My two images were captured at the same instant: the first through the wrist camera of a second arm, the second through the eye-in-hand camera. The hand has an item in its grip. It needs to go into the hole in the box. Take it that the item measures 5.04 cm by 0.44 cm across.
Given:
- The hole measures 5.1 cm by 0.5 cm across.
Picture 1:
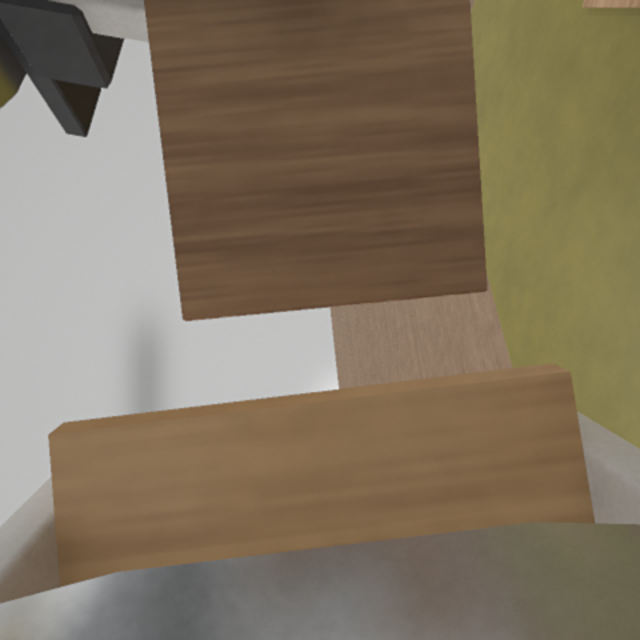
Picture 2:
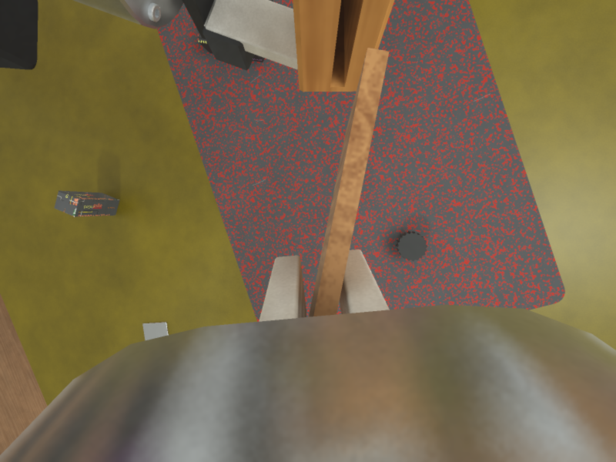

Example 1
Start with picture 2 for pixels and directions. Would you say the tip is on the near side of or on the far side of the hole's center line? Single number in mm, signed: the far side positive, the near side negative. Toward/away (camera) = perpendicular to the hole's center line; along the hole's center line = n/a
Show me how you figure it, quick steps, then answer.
Picture 2: tip at [361, 100], hole at [345, 42]
Picture 1: tip at [334, 306], hole at [338, 396]
Let g be the gap along the axis, d the offset away from picture 2's camera, and s the offset to the right in picture 2
s ≈ 4.5 mm
In picture 2 it looks 14.3 mm out along the axis: 0.85 g + 0.53 d - 0.01 s = 14.3
In picture 1 it looks 1.3 mm across the axis (right is positive): 0.98 d - 0.18 s = 1.3
Solving: g = 15.5 mm, d = 2.2 mm
Final answer: +2.2
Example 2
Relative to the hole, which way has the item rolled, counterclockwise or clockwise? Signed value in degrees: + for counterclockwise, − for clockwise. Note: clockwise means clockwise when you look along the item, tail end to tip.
+1
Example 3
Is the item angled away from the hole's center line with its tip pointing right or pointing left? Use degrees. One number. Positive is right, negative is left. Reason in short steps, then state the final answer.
Tip at [361, 100]
50 mm back along its center line: [326, 277]
If it were straight, that would be at [363, 281]
The difference has a component of 37.6 px left
At about 3.68 px/mm, that's 37.6 / 3.68 = 10.2 mm
Its tail end leans asin(10.2 / 50) = 12° that way, so its tip points right
Final answer: +12
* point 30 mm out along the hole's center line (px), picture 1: [315, 213]
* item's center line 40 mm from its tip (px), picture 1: [311, 54]
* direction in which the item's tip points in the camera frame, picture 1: [0.10, 0.99, 0.12]
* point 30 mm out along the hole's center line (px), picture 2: [346, 150]
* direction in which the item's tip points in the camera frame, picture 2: [0.20, -0.98, 0.02]
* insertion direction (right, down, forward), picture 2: [0.00, -1.00, 0.04]
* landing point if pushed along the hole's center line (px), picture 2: [361, 46]
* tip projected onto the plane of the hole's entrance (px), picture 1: [346, 398]
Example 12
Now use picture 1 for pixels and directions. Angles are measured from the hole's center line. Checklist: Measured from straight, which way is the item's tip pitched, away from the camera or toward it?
The tip is pitched 12° away from the camera.
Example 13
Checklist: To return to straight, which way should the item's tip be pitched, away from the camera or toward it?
The tip should be pitched 12° toward the camera.
